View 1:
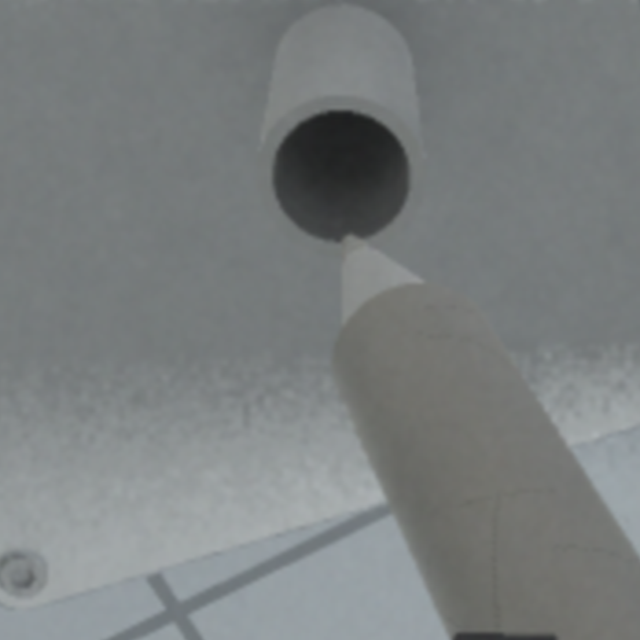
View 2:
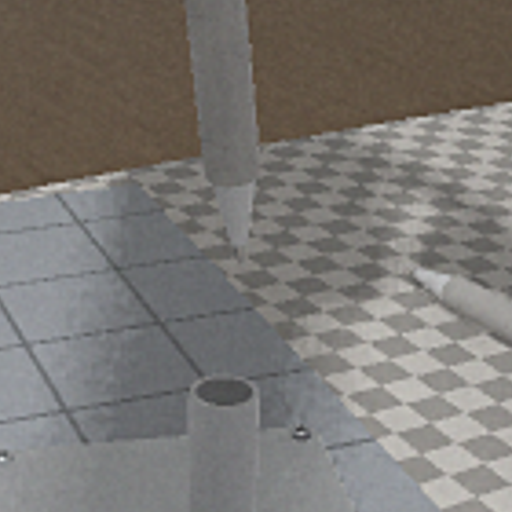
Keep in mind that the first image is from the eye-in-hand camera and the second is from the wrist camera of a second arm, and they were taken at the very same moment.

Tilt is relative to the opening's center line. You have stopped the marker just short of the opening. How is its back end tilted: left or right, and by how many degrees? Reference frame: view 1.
Right, 11°
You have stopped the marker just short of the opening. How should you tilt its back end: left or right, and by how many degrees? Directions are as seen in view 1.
Left, 11°
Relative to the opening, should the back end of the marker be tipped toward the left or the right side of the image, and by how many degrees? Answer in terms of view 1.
Toward the left side, 11 degrees
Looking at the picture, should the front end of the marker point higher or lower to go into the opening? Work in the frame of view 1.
lower
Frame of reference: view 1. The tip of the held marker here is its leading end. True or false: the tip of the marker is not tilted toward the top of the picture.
False
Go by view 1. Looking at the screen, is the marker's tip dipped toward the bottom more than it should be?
No
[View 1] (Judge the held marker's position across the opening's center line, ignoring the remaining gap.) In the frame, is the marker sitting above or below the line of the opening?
Above
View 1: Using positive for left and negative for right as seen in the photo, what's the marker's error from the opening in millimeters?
-0.9 mm
